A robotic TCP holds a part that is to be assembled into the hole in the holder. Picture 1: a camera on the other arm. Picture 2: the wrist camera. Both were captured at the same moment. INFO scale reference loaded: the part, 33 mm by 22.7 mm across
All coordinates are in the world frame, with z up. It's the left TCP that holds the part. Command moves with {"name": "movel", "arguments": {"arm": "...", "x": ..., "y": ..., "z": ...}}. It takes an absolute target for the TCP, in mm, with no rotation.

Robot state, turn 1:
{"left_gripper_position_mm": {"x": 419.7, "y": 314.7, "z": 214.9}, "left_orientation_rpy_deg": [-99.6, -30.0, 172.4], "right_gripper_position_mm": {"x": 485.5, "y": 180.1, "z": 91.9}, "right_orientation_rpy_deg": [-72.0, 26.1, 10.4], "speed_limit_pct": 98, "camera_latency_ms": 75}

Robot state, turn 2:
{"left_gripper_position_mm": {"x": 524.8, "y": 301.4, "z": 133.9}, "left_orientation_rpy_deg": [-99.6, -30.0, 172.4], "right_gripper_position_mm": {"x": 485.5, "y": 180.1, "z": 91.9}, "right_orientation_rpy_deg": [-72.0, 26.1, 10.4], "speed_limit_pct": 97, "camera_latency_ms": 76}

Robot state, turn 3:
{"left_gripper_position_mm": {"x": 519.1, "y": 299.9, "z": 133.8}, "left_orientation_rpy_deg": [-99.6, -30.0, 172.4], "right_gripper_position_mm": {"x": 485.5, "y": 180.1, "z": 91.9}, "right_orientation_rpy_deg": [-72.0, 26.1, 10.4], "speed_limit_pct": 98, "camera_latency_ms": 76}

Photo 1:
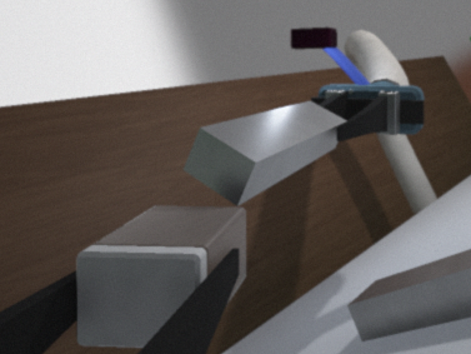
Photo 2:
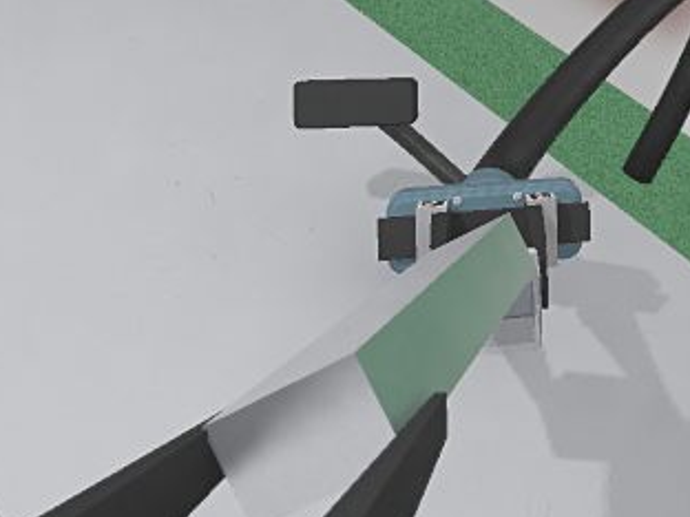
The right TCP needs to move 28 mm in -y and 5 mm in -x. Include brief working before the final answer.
Now at {"x": 485.5, "y": 180.1, "z": 91.9}
Move by {"x": -5.0, "y": -28.0, "z": 0.0}
x: 485.5 - 5.0 = 480.5
y: 180.1 - 28.0 = 152.1
z: 91.9 + 0.0 = 91.9
Answer: {"name": "movel", "arguments": {"arm": "right", "x": 480.5, "y": 152.1, "z": 91.9}}
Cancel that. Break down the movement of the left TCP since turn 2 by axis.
{"x": -5.7, "y": -1.5, "z": -0.1}
